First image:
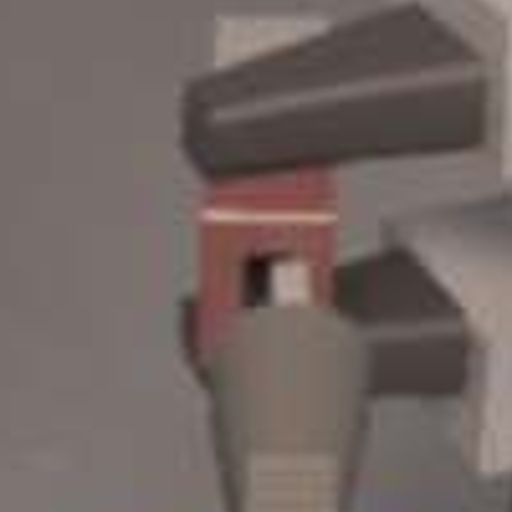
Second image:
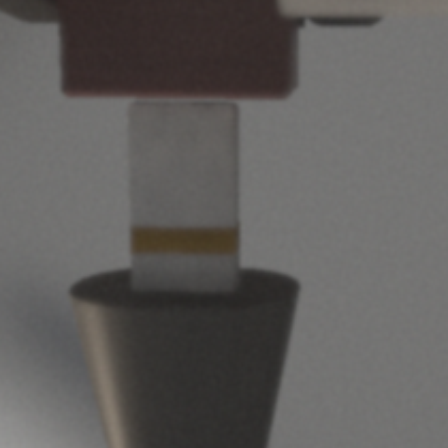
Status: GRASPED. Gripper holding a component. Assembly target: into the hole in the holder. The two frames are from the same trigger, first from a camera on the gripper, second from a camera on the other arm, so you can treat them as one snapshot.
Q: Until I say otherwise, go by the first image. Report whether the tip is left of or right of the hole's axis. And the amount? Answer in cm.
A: Right, 0.22 cm
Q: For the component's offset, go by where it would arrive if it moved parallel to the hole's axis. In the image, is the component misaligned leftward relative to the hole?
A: No
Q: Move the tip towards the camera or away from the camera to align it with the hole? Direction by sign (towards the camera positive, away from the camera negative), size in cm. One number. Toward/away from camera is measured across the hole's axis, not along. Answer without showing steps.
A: 0.00
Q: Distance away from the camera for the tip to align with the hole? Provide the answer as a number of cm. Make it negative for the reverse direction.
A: 0.00
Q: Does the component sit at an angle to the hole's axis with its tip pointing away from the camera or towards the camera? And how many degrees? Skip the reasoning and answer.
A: 0°
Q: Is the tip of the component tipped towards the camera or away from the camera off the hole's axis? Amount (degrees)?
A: 0°
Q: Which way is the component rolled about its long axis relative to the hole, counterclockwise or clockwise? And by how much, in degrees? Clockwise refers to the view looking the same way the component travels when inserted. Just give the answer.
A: 0°
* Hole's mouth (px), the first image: (266, 297)
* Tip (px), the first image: (290, 300)
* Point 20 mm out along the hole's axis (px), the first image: (262, 421)
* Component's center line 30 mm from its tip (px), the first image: (288, 498)
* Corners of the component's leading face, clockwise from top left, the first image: (275, 263), (307, 264), (304, 336), (273, 336)
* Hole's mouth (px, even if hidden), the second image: (188, 94)
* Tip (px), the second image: (183, 103)
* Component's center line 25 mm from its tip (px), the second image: (188, 396)
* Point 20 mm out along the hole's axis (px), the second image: (192, 325)
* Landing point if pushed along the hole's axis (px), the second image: (183, 95)
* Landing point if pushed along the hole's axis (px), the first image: (290, 297)
